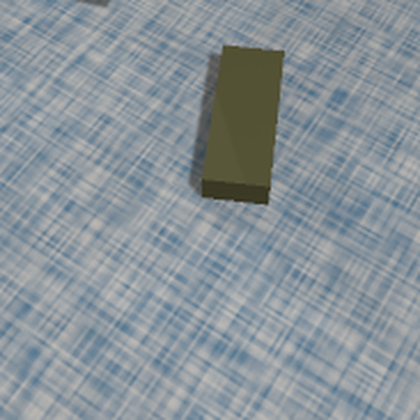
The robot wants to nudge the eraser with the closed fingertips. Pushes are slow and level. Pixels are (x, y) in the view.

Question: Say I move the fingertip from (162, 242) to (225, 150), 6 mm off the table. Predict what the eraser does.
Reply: It slides along with almost no turn.
